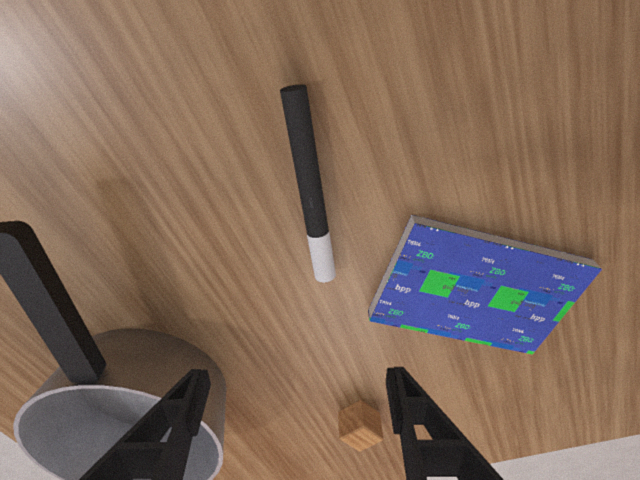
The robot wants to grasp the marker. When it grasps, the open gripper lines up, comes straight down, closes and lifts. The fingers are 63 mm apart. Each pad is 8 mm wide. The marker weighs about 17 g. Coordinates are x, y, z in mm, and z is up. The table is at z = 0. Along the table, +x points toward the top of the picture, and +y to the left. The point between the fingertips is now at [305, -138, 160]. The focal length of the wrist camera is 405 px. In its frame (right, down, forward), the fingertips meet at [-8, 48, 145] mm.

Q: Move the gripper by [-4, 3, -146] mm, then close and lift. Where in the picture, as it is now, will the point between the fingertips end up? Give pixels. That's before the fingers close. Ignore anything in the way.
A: [304, 197]

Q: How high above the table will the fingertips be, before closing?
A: 14 mm

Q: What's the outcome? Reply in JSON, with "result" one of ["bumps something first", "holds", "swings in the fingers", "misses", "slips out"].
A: {"result": "slips out"}
